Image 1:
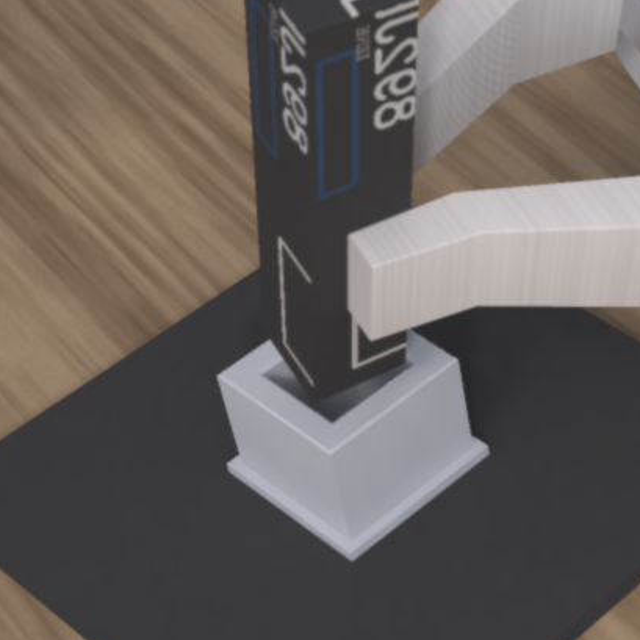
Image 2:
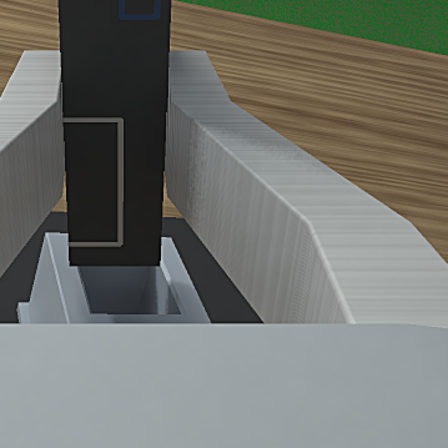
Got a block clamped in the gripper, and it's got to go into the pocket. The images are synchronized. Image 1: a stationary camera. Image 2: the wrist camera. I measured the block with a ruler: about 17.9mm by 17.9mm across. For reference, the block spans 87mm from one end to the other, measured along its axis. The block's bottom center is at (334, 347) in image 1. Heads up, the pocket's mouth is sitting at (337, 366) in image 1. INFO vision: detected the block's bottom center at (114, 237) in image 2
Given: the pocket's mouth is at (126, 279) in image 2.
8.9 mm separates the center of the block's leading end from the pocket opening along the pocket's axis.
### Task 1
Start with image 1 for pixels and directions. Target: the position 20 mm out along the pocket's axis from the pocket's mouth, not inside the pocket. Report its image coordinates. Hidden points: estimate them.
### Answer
(318, 282)
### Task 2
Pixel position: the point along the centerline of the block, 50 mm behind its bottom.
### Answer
(332, 152)
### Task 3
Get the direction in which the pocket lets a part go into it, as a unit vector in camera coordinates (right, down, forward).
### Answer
[0.03, 0.69, 0.73]
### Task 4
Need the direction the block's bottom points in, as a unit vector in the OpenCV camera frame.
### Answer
[-0.15, 0.56, 0.82]
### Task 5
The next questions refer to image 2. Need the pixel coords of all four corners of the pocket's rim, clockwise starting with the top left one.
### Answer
(75, 248), (156, 251), (182, 311), (93, 311)
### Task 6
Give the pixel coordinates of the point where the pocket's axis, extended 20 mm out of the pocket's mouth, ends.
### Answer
(150, 202)
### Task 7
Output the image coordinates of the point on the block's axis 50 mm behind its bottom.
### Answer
(114, 10)
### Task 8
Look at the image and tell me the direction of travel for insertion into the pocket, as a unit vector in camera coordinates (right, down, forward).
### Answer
[-0.23, 0.87, 0.44]
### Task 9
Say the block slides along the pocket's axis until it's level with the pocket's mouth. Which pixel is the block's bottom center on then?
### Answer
(105, 271)
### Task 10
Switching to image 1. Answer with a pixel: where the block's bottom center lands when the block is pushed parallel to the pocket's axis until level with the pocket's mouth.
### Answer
(343, 384)
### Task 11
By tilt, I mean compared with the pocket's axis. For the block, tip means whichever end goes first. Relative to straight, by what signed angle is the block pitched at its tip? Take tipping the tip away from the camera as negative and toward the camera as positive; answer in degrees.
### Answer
-11.6°
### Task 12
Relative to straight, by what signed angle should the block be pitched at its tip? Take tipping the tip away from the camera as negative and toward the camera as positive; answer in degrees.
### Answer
+11.6°
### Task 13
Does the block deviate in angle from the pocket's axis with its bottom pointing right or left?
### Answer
Left
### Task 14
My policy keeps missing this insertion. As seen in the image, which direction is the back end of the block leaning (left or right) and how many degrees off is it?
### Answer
Right, 7.1 degrees
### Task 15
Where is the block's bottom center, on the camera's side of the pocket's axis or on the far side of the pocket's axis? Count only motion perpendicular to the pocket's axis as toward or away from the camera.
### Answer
Camera's side
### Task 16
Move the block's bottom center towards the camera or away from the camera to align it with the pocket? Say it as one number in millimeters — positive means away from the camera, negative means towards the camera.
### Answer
4.9
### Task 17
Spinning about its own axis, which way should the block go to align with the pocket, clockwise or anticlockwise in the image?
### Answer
It should go anticlockwise.
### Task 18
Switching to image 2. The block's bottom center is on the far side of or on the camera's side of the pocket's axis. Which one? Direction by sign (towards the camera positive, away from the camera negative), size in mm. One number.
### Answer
-0.4
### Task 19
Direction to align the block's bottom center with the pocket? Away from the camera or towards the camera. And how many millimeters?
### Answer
Towards, 0.4 mm
